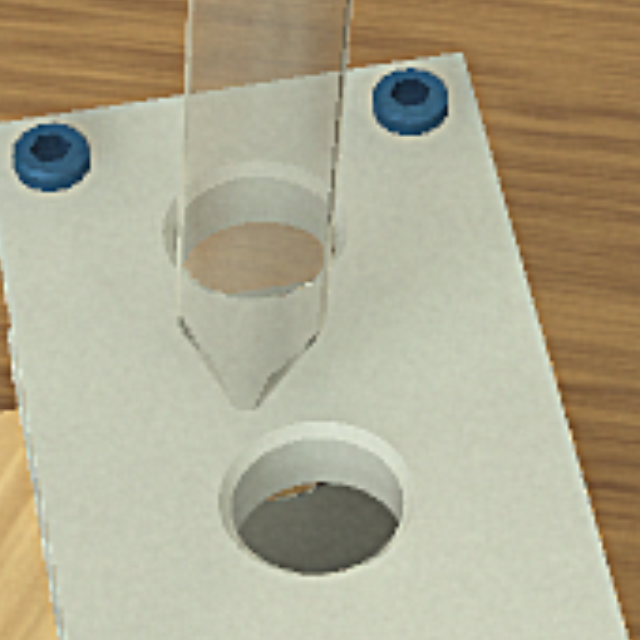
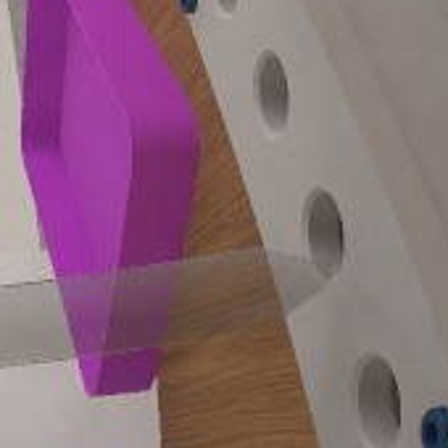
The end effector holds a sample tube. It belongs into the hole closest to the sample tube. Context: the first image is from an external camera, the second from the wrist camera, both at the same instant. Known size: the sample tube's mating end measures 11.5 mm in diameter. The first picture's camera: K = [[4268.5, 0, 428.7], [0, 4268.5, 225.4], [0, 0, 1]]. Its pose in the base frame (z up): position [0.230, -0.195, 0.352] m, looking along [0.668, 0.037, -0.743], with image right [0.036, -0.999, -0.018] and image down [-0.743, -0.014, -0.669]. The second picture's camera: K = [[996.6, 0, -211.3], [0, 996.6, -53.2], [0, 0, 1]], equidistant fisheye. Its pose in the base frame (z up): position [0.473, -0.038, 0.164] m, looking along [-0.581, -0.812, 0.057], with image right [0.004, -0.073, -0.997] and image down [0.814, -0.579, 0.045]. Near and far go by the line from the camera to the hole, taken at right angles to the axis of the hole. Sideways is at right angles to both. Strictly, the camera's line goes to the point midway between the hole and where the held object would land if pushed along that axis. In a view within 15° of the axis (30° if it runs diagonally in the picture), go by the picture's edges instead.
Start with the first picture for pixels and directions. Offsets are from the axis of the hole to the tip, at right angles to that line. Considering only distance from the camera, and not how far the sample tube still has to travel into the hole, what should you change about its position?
Move it closer to the camera
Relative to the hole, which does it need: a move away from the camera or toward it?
toward
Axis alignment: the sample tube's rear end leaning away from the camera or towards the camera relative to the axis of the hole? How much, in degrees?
Away, 0.8 degrees
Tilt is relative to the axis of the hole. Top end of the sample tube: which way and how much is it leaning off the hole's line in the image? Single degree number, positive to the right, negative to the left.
5.3°
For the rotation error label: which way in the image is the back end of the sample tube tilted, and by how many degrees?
Right, 5.3°
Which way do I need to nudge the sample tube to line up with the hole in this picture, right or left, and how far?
Right, 5 mm
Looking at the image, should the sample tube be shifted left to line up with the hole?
No
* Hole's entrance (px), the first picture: (316, 497)
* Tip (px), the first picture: (245, 397)
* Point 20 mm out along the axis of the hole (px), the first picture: (306, 328)
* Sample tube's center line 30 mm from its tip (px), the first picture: (262, 126)
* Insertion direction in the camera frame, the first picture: [0.02, 0.67, 0.74]
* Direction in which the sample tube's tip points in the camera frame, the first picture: [-0.07, 0.68, 0.73]
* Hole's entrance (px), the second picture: (321, 236)
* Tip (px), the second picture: (329, 273)
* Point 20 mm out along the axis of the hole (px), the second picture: (201, 252)
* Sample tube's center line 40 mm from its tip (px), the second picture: (60, 319)
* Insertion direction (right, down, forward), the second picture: [1.00, -0.05, -0.06]
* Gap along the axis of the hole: 3 mm
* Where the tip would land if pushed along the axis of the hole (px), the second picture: (347, 270)
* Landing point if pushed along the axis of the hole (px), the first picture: (247, 421)
